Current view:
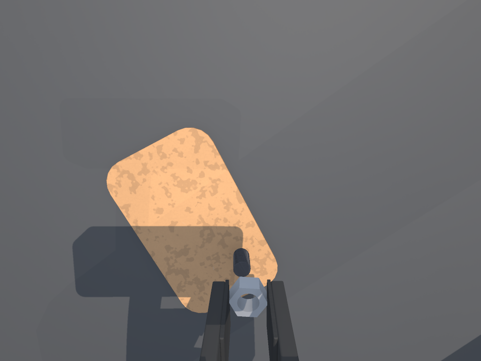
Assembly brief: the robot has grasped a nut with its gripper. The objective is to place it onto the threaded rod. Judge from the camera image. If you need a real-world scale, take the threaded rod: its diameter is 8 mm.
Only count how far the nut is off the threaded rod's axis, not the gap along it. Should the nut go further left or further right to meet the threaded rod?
left
